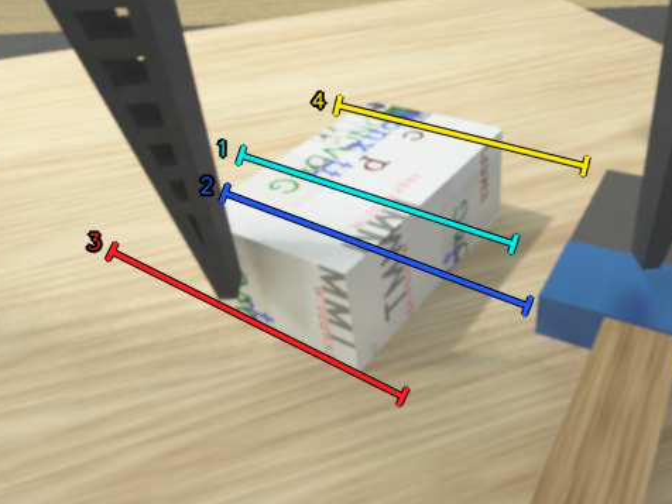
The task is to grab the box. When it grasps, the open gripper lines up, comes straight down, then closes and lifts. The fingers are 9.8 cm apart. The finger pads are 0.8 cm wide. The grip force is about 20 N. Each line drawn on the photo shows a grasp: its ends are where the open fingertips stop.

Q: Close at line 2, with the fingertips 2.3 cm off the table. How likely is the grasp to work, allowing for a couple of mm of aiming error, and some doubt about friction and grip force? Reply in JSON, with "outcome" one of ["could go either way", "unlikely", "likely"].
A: {"outcome": "likely"}
